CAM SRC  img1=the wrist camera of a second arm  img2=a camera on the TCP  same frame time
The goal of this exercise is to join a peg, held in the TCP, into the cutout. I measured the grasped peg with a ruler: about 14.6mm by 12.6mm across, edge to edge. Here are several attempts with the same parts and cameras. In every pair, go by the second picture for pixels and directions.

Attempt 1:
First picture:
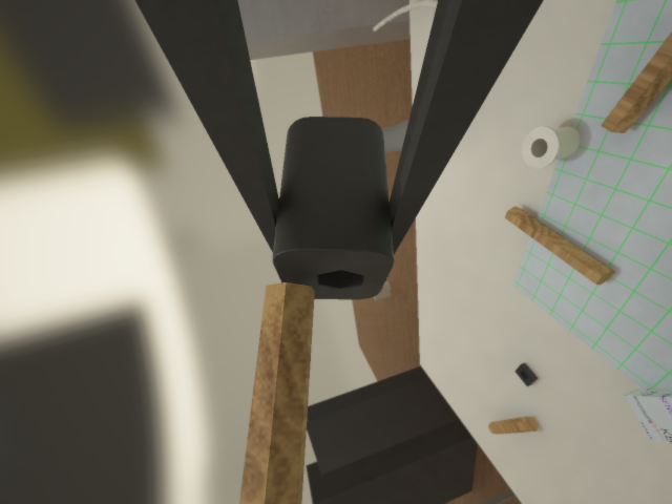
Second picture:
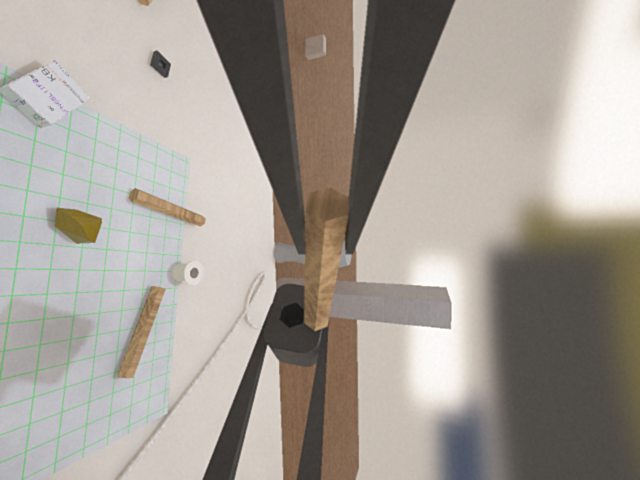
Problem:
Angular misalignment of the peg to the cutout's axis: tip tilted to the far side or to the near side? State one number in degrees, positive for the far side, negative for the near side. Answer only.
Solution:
-5
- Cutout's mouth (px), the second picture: (292, 314)
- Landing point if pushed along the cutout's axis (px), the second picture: (316, 319)
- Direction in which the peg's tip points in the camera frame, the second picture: [-0.05, 0.61, 0.79]

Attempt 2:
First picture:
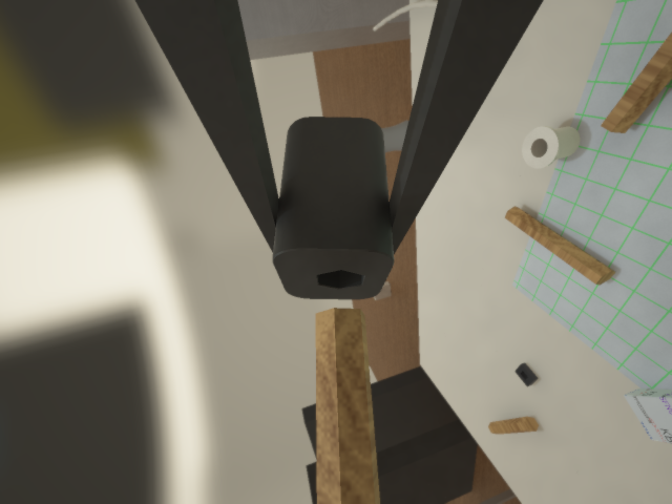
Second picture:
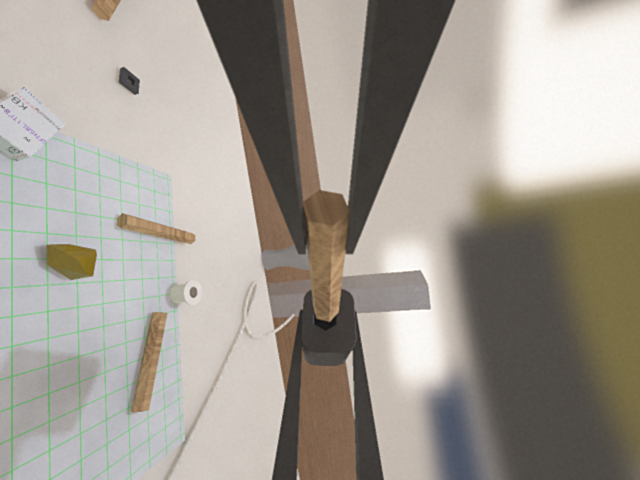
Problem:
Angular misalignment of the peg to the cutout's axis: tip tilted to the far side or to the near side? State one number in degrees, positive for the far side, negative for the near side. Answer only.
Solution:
0
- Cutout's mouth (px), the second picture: (325, 317)
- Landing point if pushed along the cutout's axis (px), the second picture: (325, 314)
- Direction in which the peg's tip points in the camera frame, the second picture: [0.02, 0.54, 0.84]

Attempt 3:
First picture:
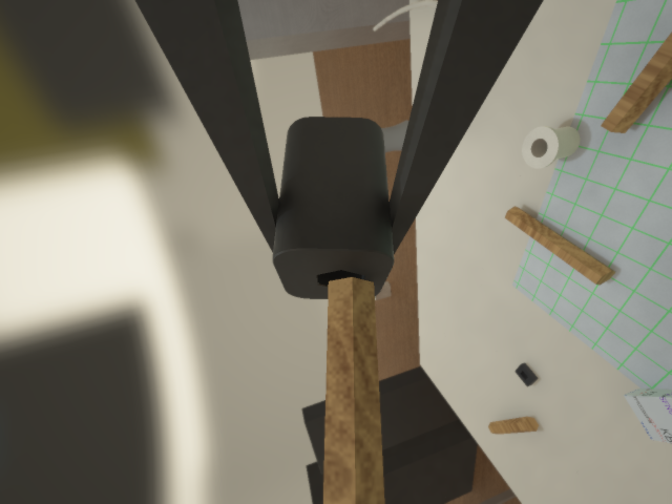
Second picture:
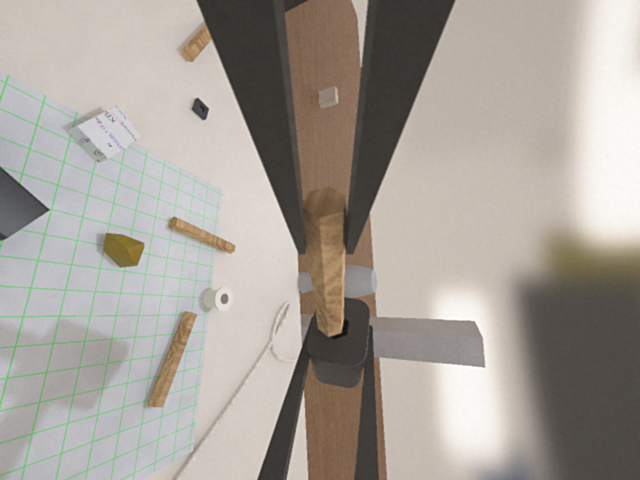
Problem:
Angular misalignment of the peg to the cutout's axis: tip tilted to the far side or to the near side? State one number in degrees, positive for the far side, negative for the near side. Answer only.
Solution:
0
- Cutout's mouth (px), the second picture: (335, 326)
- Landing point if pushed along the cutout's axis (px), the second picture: (330, 325)
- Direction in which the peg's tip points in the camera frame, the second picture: [0.05, 0.65, 0.76]

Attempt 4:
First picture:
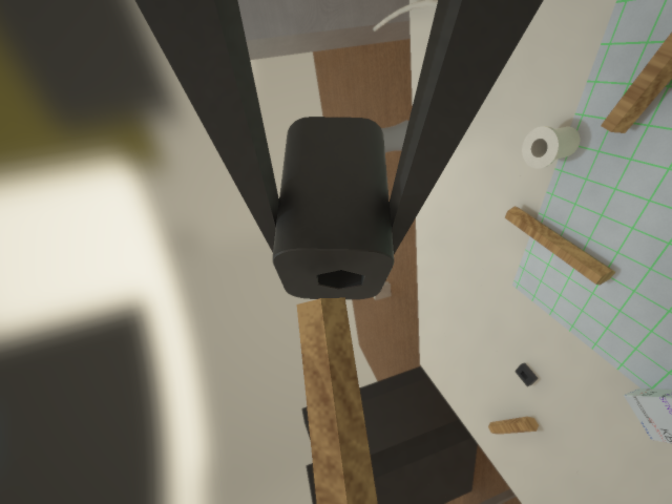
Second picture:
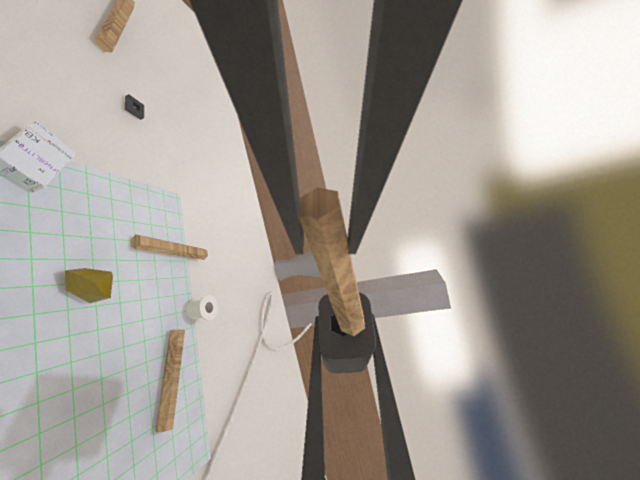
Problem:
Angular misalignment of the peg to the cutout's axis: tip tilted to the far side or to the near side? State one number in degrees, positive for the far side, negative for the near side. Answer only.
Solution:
-5
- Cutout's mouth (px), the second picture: (342, 322)
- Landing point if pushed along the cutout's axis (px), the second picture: (351, 327)
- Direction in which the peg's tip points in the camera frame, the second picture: [0.21, 0.63, 0.74]
